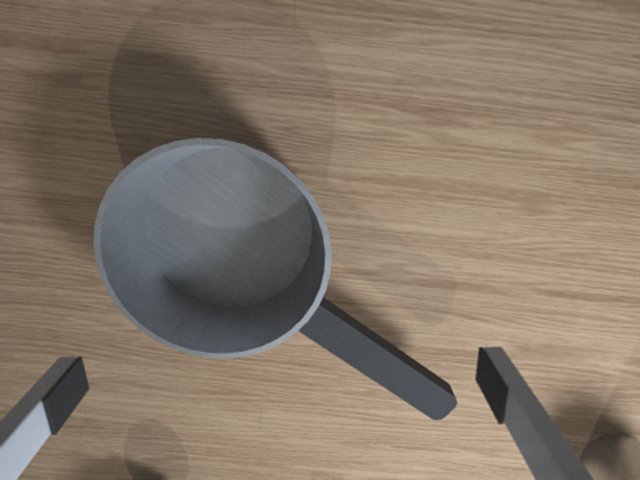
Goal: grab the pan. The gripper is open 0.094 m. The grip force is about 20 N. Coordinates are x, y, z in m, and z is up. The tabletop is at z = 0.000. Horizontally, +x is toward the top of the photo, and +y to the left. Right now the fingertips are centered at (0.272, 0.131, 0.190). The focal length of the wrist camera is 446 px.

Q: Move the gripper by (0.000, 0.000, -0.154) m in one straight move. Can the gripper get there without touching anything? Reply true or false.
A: true

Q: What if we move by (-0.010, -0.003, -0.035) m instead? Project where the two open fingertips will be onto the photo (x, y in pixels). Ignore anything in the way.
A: (154, 333) and (446, 326)

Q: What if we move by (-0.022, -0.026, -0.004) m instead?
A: (208, 431) and (560, 423)

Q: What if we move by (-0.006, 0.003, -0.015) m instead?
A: (103, 357) and (443, 349)

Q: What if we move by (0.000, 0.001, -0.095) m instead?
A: (188, 239) and (401, 234)

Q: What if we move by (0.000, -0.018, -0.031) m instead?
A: (194, 310) and (502, 303)

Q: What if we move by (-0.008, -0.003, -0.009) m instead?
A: (121, 375) and (473, 367)
